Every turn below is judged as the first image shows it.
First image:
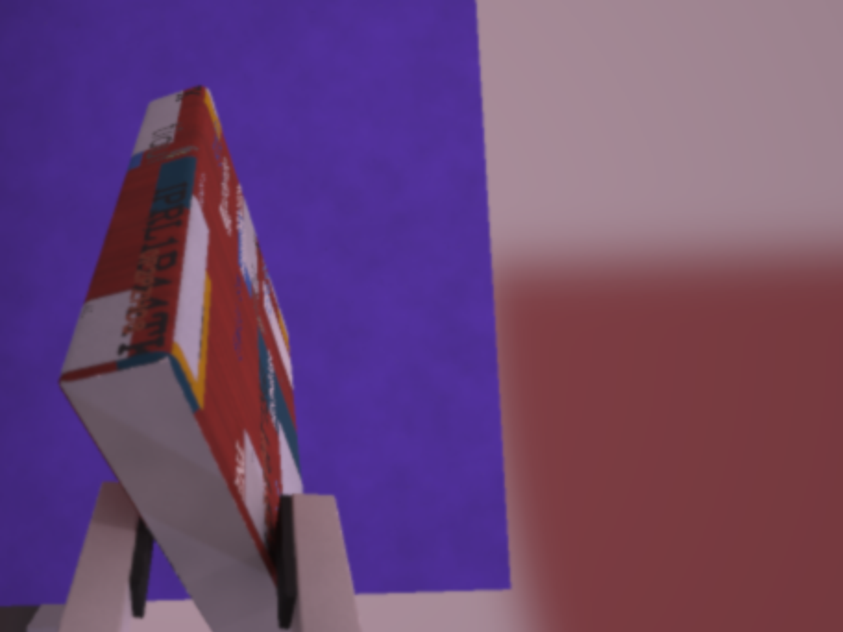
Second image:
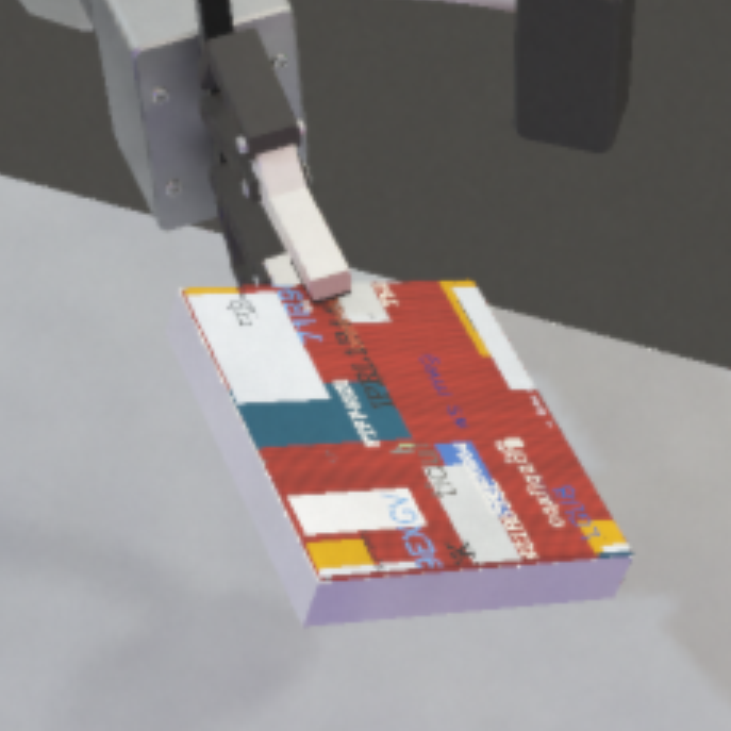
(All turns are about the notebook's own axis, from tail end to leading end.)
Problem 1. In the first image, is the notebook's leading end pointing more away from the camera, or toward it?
away

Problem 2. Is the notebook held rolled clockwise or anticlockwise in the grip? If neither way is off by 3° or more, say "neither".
anticlockwise

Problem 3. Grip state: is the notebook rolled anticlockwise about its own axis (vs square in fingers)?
yes
